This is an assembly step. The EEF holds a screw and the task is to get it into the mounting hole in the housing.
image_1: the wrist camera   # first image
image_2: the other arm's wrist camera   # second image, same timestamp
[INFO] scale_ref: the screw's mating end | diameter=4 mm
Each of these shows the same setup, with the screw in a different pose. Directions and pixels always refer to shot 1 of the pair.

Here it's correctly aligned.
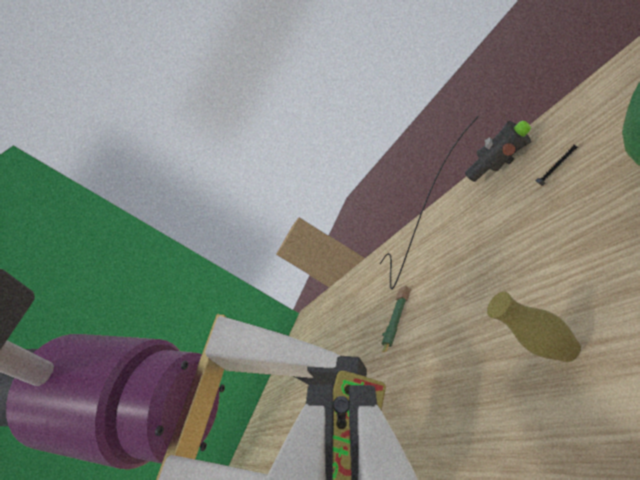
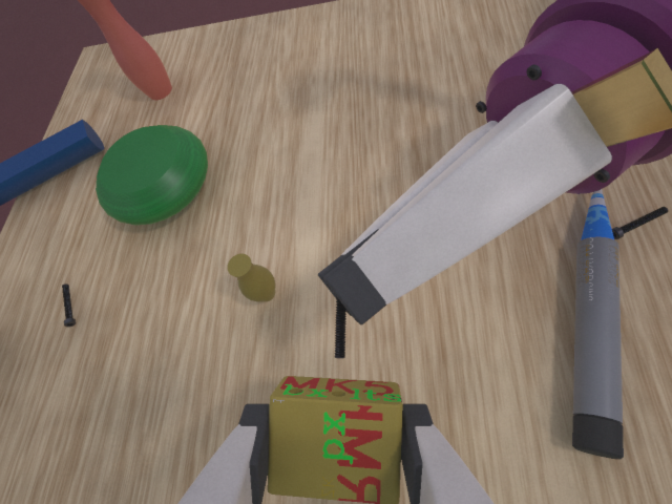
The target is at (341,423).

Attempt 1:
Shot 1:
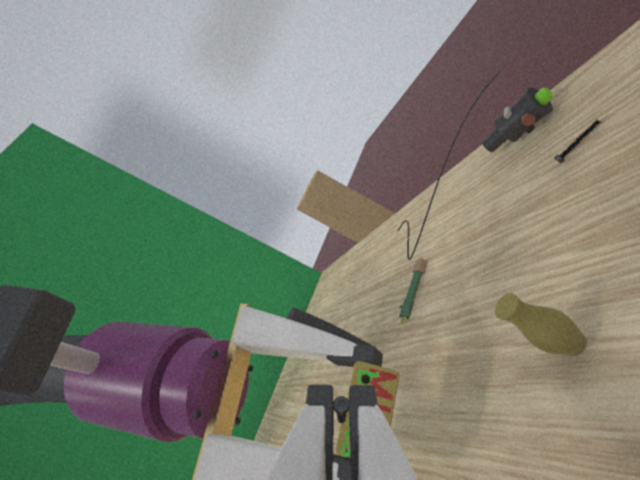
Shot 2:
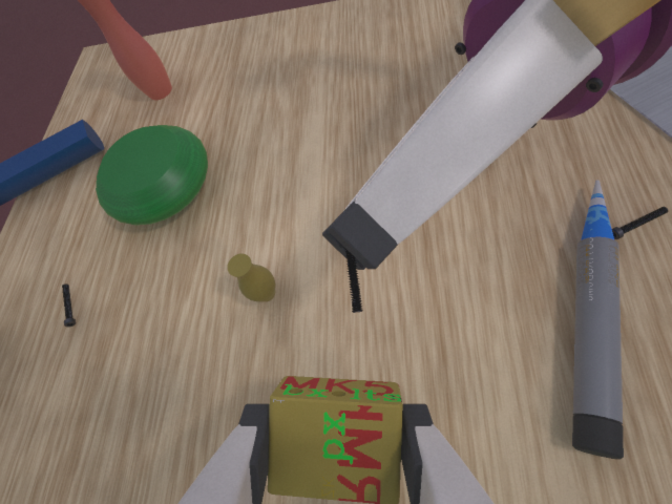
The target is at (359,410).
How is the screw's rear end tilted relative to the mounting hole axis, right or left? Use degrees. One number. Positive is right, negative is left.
4
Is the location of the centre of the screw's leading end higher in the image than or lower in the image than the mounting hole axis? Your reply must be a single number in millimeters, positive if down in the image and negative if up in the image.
4.4
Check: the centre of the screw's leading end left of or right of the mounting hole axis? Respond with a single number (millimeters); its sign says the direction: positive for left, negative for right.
6.9
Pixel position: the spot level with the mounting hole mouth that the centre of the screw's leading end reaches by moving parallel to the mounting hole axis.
(345,420)
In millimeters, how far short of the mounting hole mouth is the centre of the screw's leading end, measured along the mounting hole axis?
30.2 mm

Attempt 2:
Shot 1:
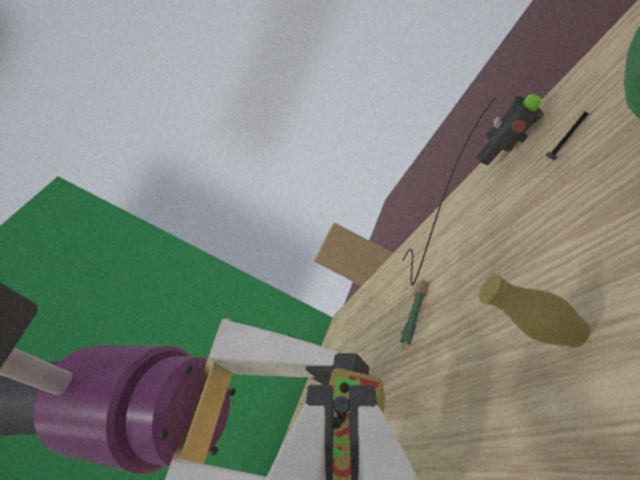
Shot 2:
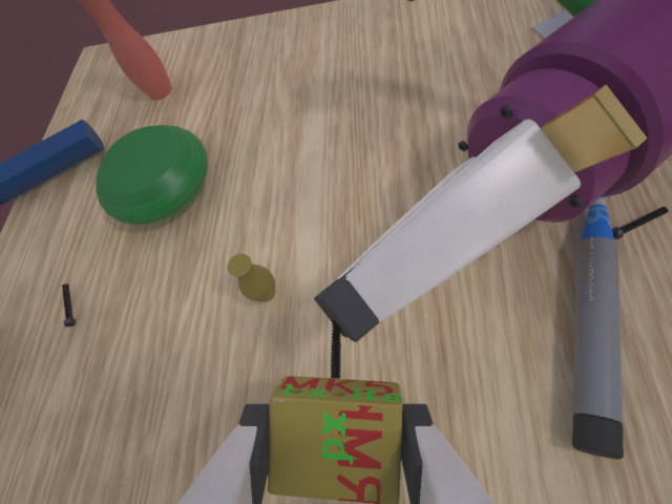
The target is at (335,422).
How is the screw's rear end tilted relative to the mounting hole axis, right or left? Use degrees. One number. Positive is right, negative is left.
8
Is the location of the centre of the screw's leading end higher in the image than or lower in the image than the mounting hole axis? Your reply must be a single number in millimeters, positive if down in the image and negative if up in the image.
-0.7
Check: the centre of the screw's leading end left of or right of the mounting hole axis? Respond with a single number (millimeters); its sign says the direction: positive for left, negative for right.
-3.1
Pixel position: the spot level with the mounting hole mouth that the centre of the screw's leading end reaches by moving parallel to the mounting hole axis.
(342,420)
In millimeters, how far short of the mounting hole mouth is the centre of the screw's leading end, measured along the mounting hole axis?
4.7 mm

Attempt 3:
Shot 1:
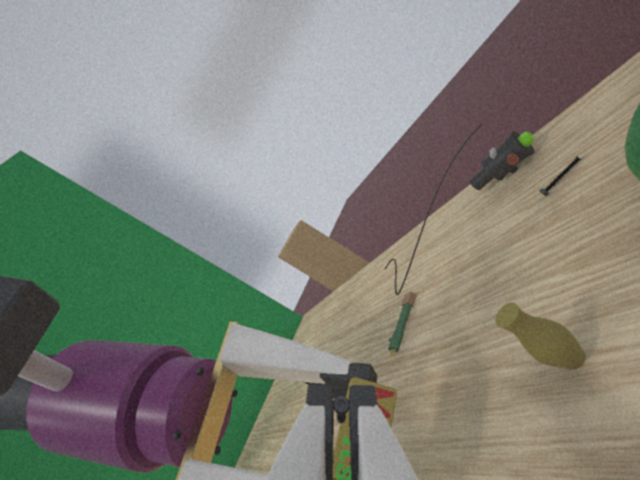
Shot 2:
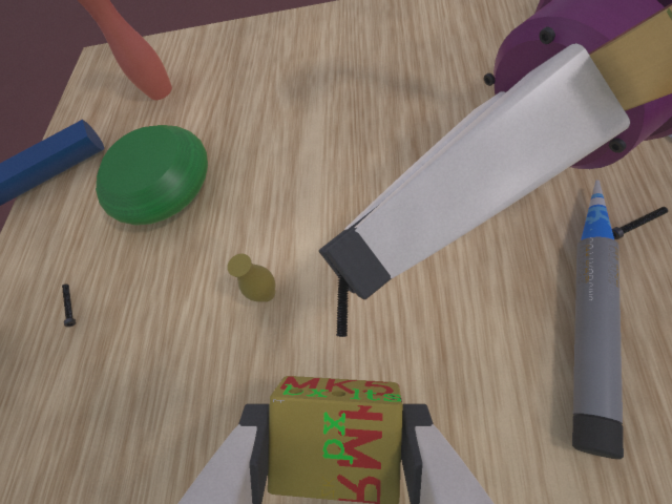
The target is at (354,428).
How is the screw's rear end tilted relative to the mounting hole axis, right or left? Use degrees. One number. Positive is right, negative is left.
0
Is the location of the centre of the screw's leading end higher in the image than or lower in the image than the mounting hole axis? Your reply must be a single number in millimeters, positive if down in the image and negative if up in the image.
-0.8
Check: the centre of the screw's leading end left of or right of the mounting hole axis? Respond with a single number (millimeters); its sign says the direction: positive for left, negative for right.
6.5
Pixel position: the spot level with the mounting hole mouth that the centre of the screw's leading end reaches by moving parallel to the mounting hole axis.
(341,427)
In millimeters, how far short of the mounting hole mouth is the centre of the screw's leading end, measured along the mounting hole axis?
22.0 mm

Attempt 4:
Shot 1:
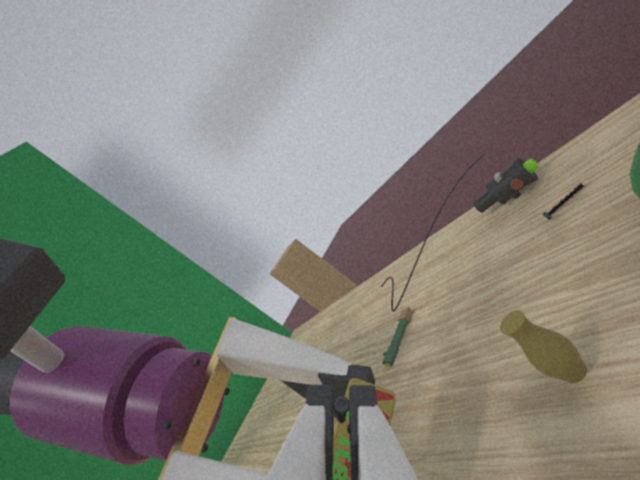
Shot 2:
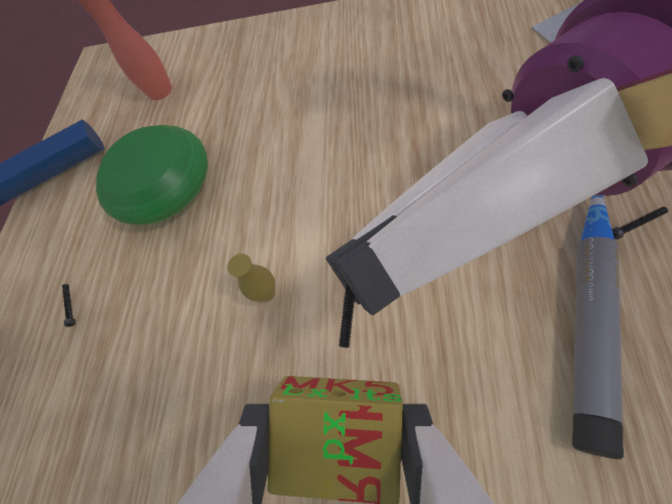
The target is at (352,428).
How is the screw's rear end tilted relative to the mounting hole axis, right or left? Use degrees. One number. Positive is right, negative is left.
-4
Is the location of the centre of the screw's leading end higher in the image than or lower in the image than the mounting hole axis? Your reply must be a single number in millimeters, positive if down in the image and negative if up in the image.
-0.2
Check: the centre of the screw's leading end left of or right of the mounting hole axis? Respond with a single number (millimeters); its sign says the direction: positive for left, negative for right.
6.2
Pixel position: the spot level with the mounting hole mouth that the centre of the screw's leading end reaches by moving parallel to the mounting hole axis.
(339,428)
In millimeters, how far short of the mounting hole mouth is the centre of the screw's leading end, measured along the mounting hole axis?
18.4 mm

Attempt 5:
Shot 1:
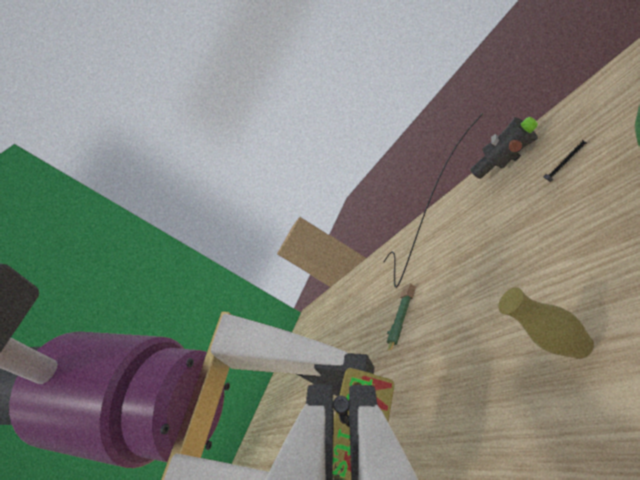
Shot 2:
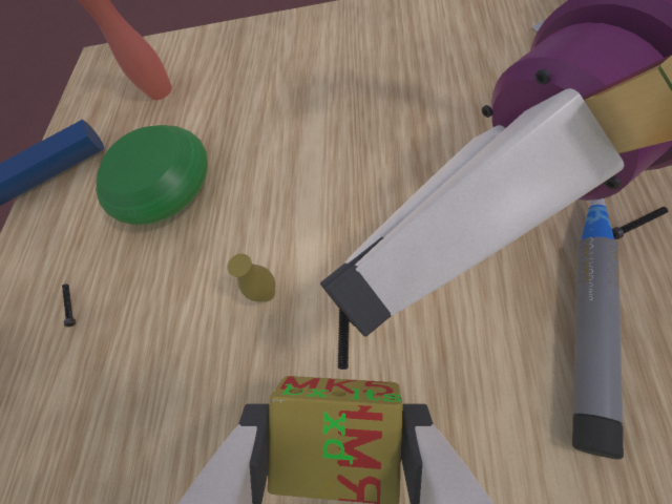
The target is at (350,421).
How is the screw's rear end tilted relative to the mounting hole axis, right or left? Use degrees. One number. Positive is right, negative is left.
-2
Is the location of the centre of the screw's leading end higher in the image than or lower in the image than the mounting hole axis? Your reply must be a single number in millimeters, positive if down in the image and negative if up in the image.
0.6
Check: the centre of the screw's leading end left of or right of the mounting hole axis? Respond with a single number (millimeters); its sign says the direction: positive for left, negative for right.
2.8
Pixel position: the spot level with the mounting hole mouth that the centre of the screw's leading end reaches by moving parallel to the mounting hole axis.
(344,423)
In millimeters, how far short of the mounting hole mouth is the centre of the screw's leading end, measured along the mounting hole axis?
10.0 mm
